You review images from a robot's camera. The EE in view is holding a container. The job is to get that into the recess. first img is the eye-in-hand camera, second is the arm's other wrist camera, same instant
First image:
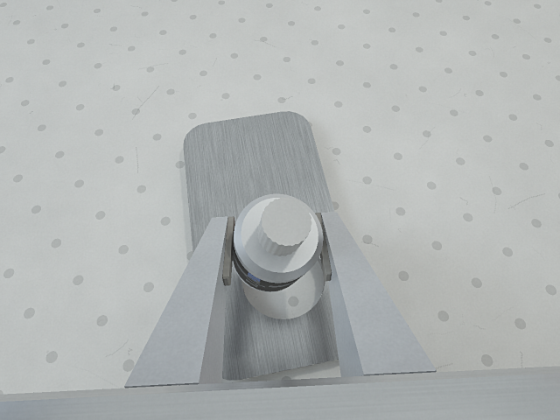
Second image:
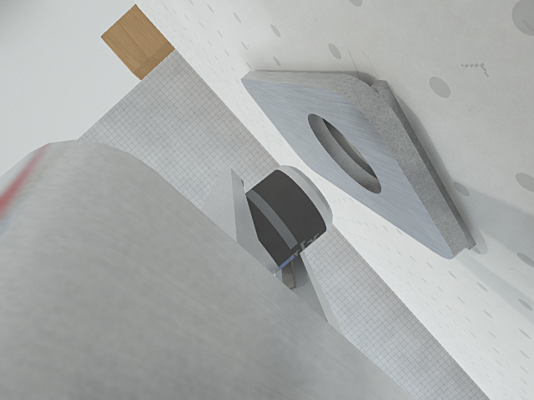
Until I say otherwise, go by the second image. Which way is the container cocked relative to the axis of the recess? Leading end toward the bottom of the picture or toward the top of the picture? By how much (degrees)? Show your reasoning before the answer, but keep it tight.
Leading end at (309, 192)
20 mm back along its center line: (264, 229)
If it were straight, that would be at (265, 232)
The difference has a component of 2.7 px toward the top of the picture
At about 2.99 px/mm, that's 2.7 / 2.99 = 0.9 mm
Its tail end leans asin(0.9 / 20) = 3° that way, so its leading end points toward the bottom of the picture
So: Down, 3°
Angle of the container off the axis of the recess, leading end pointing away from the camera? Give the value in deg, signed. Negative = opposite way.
10
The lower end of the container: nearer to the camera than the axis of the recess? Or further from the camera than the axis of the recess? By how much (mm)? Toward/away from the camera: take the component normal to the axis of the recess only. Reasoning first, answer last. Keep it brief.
The second image: leading end at (309, 192), recess at (342, 154)
The first image: leading end at (268, 256), recess at (283, 276)
Let g be the gap along the axis, d the offset away from the second image's camera, and s the offset downward in the second image
s ≈ 2.1 mm
In the second image it looks 16.5 mm out along the axis: 0.98 g + 0.22 d = 16.5
In the first image it looks 7.1 mm out along the axis: 0.27 g + 0.73 d - 0.63 s = 7.1
Solving: g = 15.5 mm, d = 5.8 mm
So: Further, 5.8 mm
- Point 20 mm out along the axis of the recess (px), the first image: (283, 261)
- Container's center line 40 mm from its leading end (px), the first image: (285, 223)
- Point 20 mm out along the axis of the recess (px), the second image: (296, 196)
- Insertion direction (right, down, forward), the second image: [0.75, -0.67, -0.03]
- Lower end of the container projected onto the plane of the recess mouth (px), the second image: (344, 162)
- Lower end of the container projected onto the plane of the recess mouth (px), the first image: (269, 268)
